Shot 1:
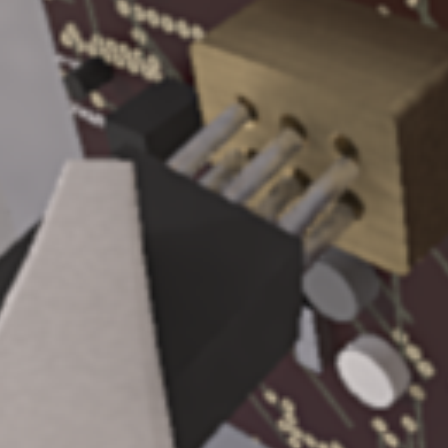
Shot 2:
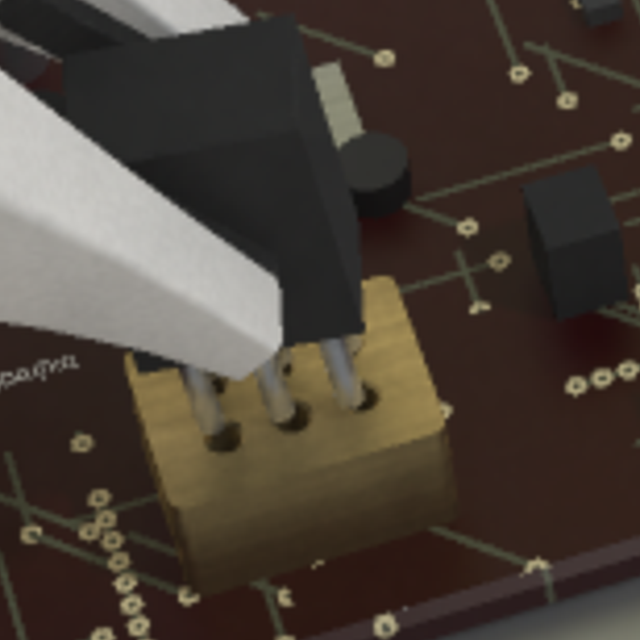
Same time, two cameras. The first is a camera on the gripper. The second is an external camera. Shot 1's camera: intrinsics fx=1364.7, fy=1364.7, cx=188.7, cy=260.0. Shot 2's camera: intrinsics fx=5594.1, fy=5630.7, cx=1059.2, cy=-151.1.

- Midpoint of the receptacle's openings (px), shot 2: (283, 390)

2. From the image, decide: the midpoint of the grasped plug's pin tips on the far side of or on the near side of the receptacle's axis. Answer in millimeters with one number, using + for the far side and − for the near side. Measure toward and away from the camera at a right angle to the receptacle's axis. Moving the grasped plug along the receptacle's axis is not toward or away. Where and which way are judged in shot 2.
0
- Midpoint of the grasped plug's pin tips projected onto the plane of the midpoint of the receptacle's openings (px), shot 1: (298, 157)
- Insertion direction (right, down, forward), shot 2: [0.02, 0.69, 0.73]
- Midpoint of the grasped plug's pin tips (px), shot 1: (291, 163)
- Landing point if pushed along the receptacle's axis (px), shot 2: (281, 391)

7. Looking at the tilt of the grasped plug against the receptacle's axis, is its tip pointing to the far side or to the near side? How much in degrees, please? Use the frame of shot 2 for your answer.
Near side, 3°

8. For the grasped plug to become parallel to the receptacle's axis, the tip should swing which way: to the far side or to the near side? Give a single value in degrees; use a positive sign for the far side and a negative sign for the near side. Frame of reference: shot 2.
+3
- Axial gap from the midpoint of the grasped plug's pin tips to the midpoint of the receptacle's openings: 1 mm
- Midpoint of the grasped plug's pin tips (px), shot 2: (280, 384)
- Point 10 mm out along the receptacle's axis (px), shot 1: (210, 225)
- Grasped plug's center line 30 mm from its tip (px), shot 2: (184, 106)
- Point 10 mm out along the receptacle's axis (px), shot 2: (266, 303)

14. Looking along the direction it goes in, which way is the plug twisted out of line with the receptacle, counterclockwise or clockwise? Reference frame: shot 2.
It's twisted 12° clockwise out of line.
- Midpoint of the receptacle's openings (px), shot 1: (297, 157)
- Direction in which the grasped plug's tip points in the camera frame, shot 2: [0.12, 0.70, 0.70]
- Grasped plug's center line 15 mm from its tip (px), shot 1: (171, 283)

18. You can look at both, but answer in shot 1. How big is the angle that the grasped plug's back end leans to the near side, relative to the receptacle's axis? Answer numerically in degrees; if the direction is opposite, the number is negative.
+1
